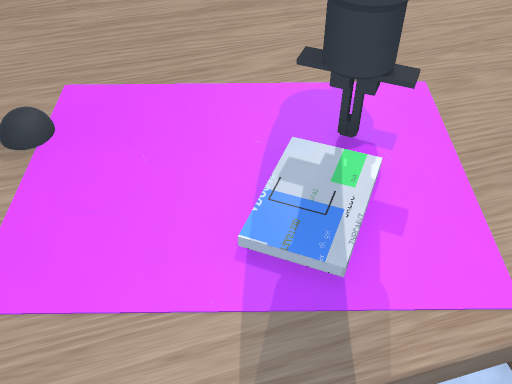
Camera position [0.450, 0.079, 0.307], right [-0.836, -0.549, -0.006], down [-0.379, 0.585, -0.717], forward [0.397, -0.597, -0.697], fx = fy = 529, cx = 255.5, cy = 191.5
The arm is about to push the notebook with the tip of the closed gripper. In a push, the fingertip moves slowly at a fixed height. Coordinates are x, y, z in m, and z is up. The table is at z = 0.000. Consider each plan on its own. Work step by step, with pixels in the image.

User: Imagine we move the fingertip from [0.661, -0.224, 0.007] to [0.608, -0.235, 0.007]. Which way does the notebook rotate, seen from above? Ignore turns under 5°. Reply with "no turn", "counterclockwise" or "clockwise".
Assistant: Center of mass: [315, 198]
Path: [246, 145] to [304, 159]
Looking along the push, its line passes 0.042 m left of the center of mass.
Pushing on the left turns it clockwise.
Answer: clockwise

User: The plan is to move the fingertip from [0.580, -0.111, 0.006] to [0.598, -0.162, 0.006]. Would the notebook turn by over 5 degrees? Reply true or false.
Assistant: Center of mass: [315, 198]
Path: [253, 270] to [270, 216]
Looking along the push, its line passes 0.031 m left of the center of mass.
Pushing on the left turns it clockwise.
Answer: true

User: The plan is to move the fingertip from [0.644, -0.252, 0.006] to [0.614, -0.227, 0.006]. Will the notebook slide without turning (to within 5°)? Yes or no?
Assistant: Center of mass: [315, 198]
Path: [279, 136] to [293, 162]
Looking along the push, its line passes 0.001 m right of the center of mass.
The fingertip meets that side 51° from head-on, so it slides along it, and the force ends up left of the center of mass.
That turns it clockwise.
Answer: No
